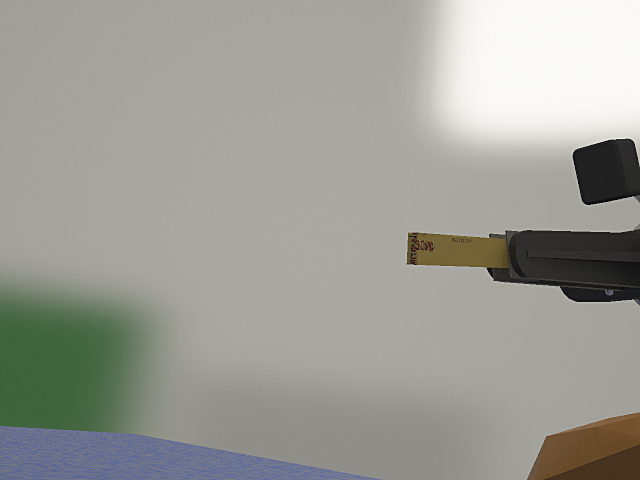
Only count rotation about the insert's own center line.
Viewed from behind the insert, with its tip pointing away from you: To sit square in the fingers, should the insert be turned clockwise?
Yes
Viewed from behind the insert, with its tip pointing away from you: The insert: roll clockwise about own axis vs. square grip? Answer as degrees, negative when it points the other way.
-10
